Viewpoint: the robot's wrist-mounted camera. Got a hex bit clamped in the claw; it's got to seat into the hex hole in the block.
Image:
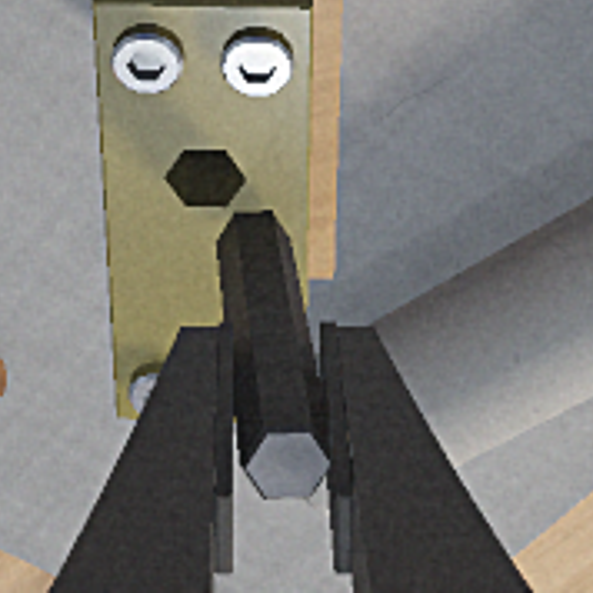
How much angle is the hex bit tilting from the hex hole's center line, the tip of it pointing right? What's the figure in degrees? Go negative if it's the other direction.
-5.9

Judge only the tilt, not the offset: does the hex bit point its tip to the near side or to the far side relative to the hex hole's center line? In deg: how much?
13.0° to the far side

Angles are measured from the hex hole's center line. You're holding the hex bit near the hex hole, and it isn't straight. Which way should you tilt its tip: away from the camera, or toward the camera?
toward

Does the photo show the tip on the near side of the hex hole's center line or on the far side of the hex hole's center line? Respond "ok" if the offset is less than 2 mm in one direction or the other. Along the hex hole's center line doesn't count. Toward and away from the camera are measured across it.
far side
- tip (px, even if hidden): (252, 238)
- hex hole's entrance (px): (205, 178)
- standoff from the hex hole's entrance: 1.8 mm
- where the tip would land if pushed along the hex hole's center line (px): (253, 225)
